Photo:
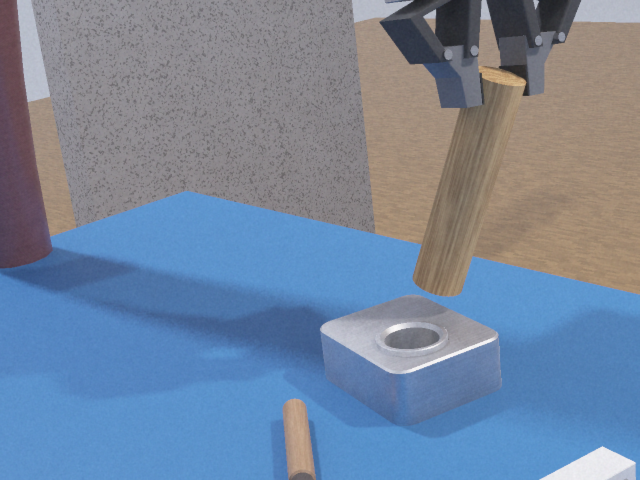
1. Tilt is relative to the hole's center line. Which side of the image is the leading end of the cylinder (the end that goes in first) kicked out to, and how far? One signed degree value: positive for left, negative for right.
19°
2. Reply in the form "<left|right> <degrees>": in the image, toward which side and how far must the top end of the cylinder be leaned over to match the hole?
left 19
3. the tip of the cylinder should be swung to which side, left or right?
right
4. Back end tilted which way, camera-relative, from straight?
Toward the camera.
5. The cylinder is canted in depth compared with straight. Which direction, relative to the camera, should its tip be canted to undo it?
Toward the camera
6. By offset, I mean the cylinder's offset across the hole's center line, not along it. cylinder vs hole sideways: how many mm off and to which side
15 mm, right
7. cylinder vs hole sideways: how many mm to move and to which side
15 mm, left
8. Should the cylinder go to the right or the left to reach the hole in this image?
The left
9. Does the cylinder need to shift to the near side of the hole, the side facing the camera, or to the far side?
near
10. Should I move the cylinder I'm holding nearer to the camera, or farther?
I should move it nearer.
